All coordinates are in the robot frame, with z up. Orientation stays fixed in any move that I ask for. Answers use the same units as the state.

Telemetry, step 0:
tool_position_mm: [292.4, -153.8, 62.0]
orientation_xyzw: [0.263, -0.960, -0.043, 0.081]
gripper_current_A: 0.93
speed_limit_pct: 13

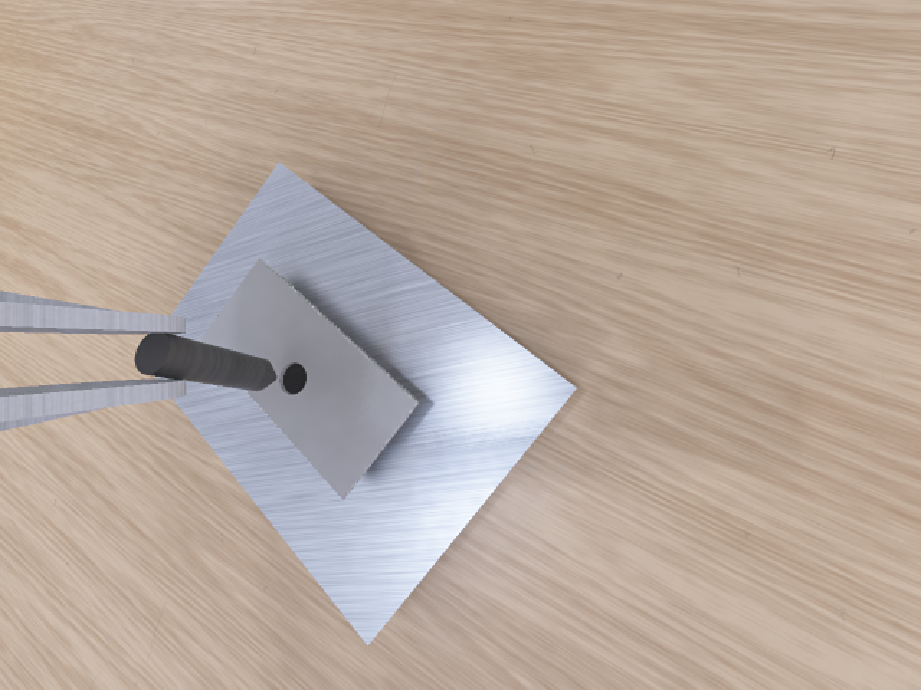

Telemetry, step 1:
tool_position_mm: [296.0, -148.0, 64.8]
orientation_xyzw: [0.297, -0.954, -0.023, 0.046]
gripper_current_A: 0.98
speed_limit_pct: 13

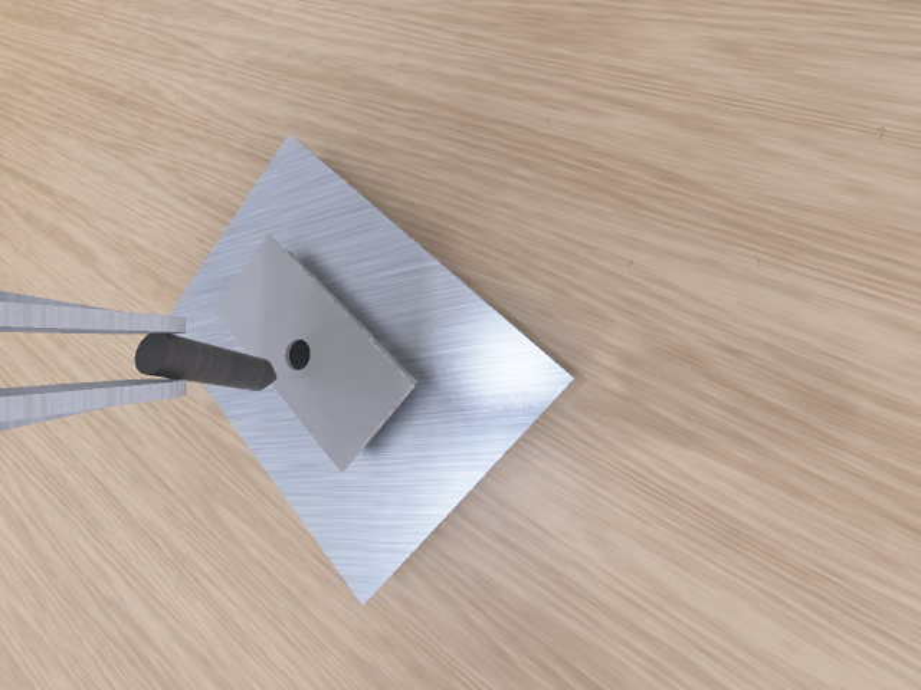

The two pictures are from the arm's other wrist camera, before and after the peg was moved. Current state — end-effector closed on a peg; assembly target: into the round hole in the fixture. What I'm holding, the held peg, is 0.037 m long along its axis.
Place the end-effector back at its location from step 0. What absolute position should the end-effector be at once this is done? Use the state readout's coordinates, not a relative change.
[292.4, -153.8, 62.0]
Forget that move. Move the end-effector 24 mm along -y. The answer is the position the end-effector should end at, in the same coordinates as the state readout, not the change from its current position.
[296.0, -172.0, 64.8]
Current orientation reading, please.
[0.297, -0.954, -0.023, 0.046]
